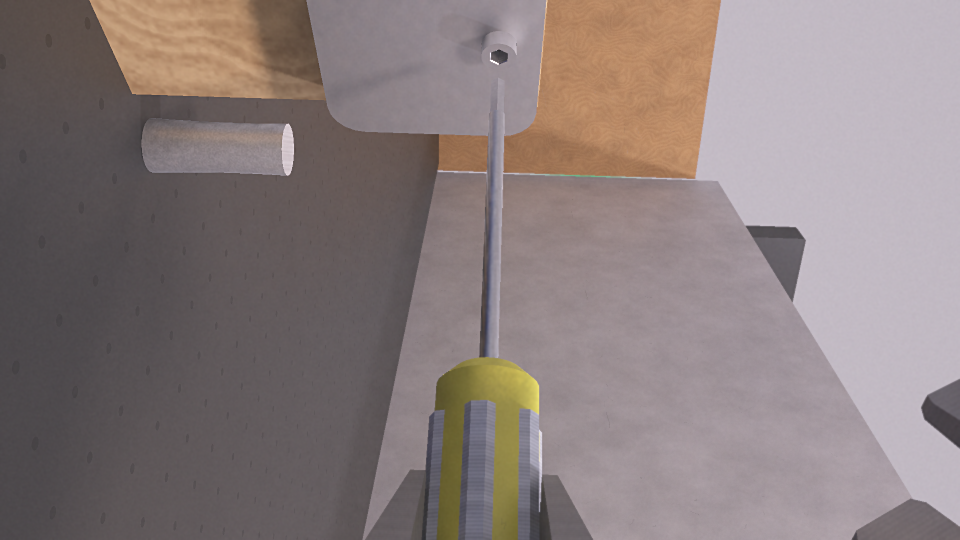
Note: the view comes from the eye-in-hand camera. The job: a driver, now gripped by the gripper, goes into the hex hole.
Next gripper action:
It's lined up and straight, so guide it straight in.
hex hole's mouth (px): (498,57)
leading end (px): (497,82)
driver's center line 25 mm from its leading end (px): (495,167)
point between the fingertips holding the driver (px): (482,507)
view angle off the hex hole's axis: 43°
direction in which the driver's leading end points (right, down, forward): [0.04, -0.84, 0.55]
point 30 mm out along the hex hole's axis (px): (495,156)
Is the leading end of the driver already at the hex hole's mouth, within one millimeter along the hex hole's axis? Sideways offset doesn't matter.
no
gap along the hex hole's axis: 9 mm
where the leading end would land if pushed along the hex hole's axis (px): (498,55)
